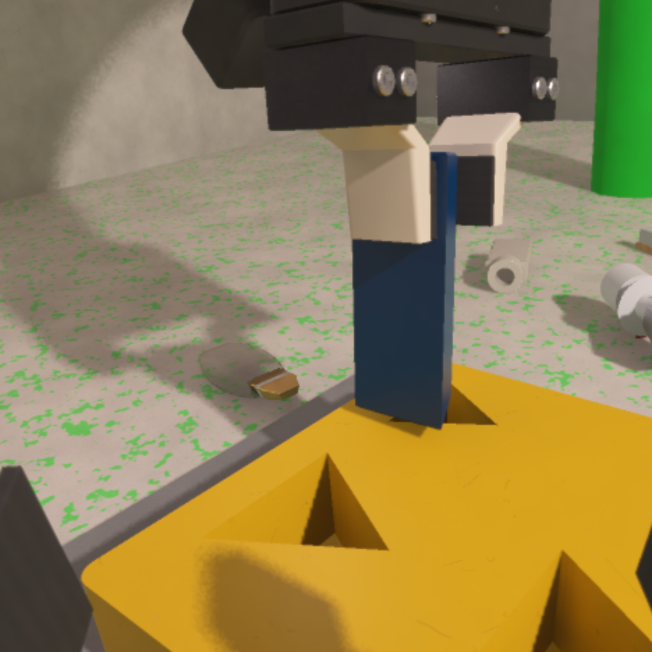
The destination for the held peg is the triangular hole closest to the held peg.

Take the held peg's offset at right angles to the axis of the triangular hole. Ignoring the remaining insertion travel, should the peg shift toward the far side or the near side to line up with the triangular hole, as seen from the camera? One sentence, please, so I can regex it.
It should shift toward the far side.
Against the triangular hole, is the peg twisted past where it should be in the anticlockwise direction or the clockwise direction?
clockwise
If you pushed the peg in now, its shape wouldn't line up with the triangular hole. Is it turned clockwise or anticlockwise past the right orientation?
It's turned clockwise past it.
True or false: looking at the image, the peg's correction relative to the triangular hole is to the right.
True
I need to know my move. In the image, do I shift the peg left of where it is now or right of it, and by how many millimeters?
Right of it, 9 mm
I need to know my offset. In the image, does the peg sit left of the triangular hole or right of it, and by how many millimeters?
Left of it, 9 mm
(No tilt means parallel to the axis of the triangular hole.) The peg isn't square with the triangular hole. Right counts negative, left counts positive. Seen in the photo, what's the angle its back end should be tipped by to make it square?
2°
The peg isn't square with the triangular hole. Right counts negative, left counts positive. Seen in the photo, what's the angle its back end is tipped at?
-2°
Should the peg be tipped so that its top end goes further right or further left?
left
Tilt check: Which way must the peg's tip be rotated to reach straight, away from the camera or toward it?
The tip must be rotated 10° away from the camera.
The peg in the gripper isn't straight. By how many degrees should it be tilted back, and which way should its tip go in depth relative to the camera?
10°, tip away from the camera
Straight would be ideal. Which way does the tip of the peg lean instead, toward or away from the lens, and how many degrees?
Toward the lens, 10°
